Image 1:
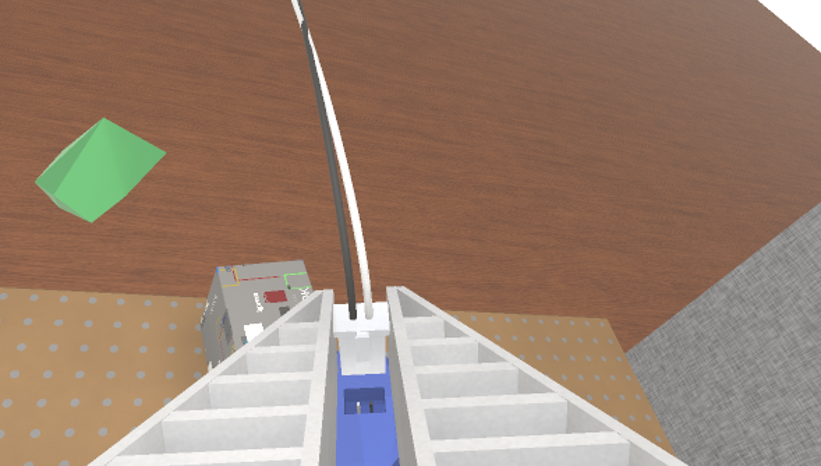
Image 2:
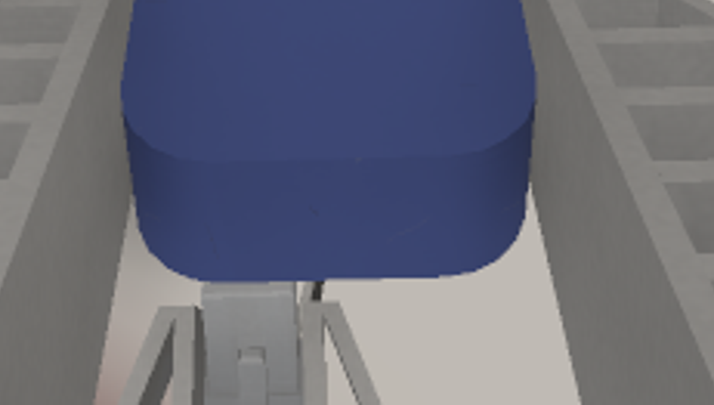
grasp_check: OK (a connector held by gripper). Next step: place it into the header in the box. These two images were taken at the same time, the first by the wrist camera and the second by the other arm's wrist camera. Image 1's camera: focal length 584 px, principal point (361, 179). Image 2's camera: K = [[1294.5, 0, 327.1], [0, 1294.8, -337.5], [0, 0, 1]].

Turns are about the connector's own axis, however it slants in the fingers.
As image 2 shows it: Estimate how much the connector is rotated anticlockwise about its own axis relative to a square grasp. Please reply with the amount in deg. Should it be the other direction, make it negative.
0.0
